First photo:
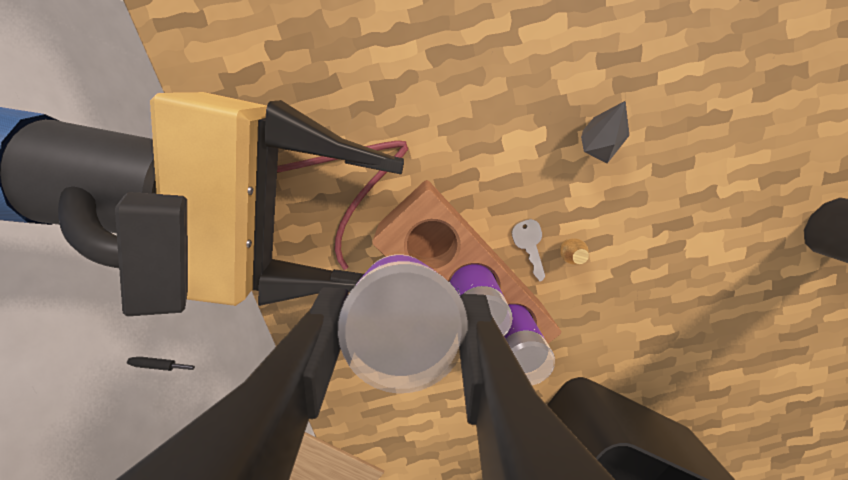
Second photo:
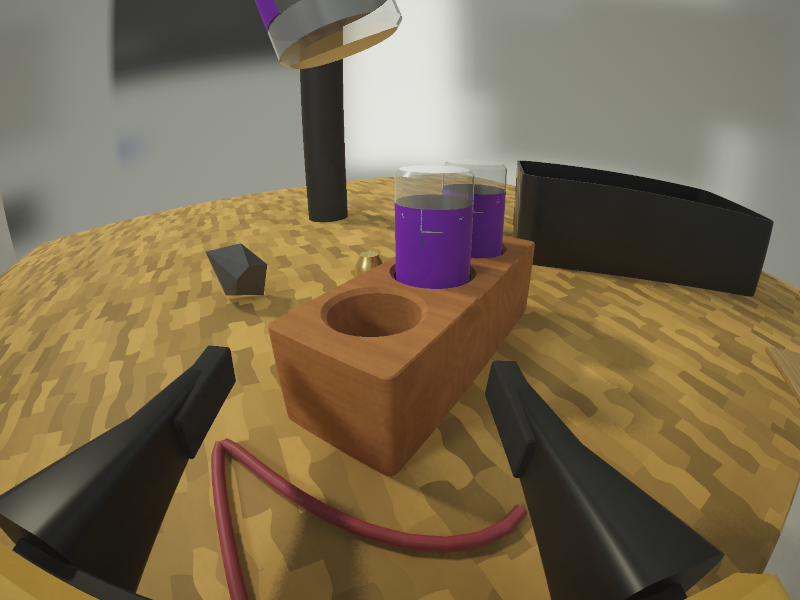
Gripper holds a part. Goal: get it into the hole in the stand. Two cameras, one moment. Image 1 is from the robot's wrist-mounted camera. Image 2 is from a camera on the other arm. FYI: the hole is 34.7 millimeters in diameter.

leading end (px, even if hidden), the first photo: (398,291)
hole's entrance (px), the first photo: (432,246)
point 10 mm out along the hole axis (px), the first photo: (433,251)
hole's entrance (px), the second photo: (374,308)
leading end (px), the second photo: (343,46)
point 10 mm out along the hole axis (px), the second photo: (372,283)
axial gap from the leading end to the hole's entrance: 85 mm
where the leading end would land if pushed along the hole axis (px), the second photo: (358,338)
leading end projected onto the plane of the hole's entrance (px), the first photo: (404,234)
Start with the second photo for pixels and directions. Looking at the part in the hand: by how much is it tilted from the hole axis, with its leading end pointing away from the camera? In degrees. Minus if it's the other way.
-2
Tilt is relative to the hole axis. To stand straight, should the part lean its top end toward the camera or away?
toward
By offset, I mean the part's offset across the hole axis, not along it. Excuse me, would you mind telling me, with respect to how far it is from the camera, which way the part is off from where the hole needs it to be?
Too near the camera
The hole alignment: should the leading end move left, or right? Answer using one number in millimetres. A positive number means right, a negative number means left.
6
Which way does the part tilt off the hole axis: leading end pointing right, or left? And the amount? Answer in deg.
18 degrees right
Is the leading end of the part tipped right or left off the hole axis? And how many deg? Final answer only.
18 degrees right
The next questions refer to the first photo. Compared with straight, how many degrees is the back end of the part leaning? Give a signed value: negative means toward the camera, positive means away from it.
-18°
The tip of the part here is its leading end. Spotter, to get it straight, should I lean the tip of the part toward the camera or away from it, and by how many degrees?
Toward the camera, 18°
